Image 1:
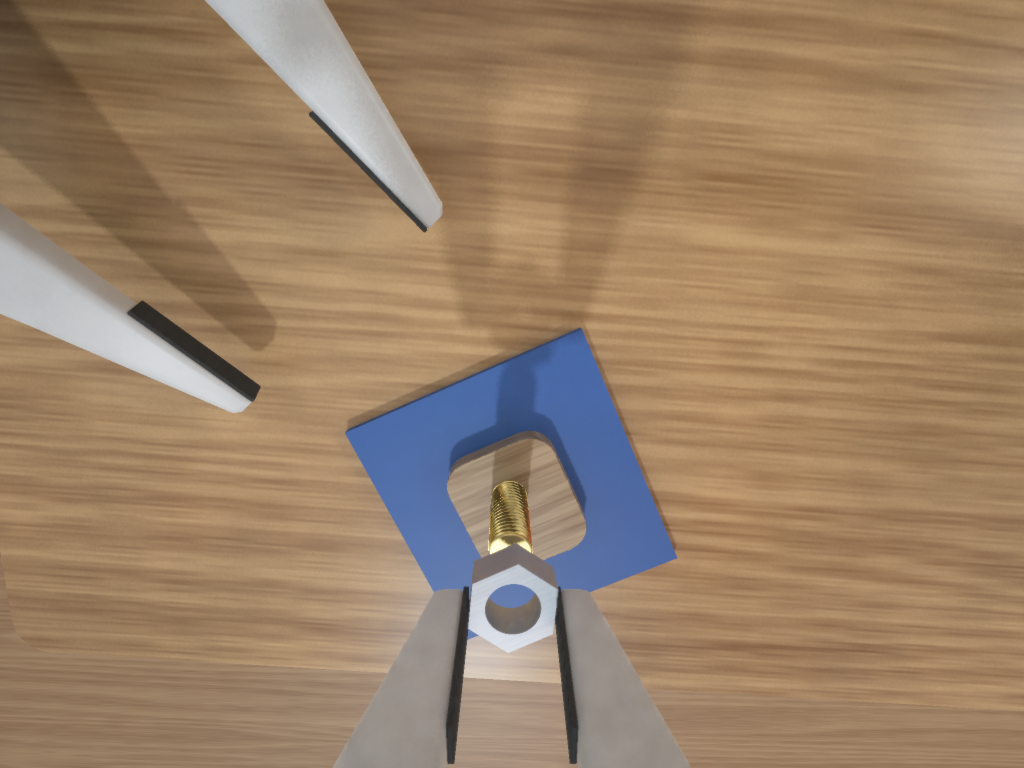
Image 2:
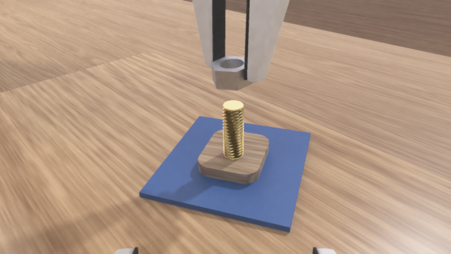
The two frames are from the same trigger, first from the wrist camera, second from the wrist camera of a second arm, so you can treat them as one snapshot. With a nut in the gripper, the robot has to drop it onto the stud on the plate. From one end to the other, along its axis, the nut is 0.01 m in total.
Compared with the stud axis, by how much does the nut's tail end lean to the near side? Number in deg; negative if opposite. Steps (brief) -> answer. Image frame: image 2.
If it were straight, the nut would be seen about 66° from end-on
It's seen about 65° from end-on
Its tail end leans 66 - 65 = 1° to the near side, so its leading end points to the far side
Answer: 1
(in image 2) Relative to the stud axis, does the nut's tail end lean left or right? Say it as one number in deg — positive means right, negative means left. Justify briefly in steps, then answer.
Leading end at (232, 81)
10 mm back along its center line: (231, 63)
If it were straight, that would be at (232, 63)
The difference has a component of 1.2 px left
At about 1.98 px/mm, that's 1.2 / 1.98 = 0.6 mm
Its tail end leans asin(0.6 / 10) = 3° that way, so its leading end points right
Answer: -3
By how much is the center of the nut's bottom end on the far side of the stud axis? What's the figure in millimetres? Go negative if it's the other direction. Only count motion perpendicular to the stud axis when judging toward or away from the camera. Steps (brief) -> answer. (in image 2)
Image 2: leading end at (232, 81), stud at (233, 104)
Image 1: leading end at (511, 584), stud at (510, 553)
Let g be the gap along the axis, d the offset away from image 2's camera, and s the offset to the right in image 2
s ≈ -0.1 mm
In image 2 it looks 11.9 mm out along the axis: 0.88 g + 0.47 d = 11.9
In image 1 it looks 0.1 mm across the axis (right is positive): 0.65 d - 0.76 s = 0.1
Solving: g = 13.5 mm, d = 0.0 mm
Answer: 0.0
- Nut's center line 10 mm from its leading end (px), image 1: (513, 609)
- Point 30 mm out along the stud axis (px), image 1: (511, 631)
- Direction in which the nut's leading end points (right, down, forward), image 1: [-0.04, -0.21, 0.98]
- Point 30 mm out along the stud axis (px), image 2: (232, 51)
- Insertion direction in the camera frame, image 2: [0.02, 0.85, 0.52]
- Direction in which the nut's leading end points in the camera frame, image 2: [0.08, 0.84, 0.54]
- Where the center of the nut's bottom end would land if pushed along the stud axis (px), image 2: (233, 104)
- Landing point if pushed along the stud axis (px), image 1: (510, 553)
